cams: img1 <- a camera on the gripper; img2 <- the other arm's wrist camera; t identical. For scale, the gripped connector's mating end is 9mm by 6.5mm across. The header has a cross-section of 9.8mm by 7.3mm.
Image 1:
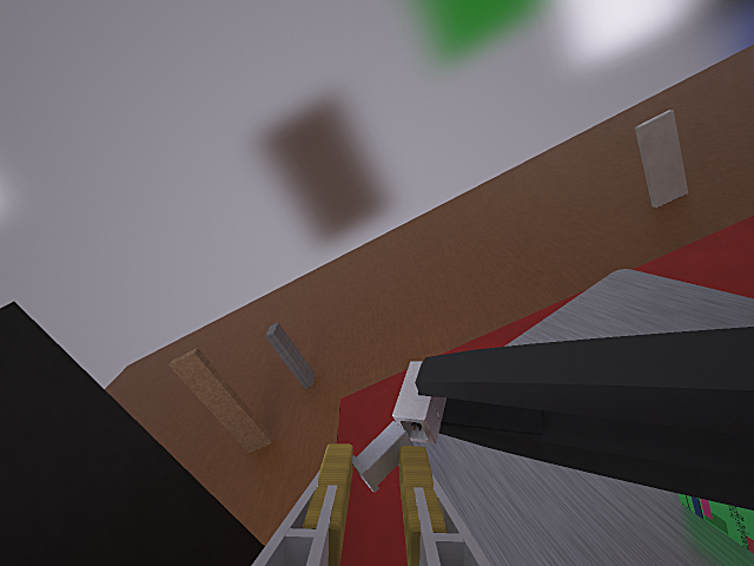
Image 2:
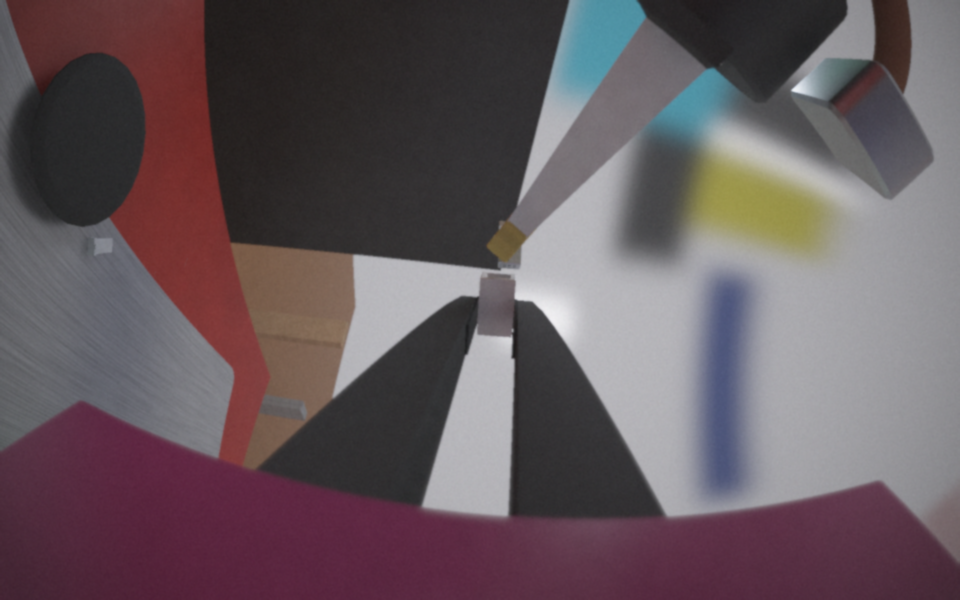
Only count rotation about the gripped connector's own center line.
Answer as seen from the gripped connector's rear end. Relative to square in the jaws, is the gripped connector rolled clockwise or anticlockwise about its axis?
anticlockwise

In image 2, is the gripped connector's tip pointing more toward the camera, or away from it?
toward

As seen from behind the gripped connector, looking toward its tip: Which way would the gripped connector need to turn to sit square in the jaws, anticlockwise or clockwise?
clockwise
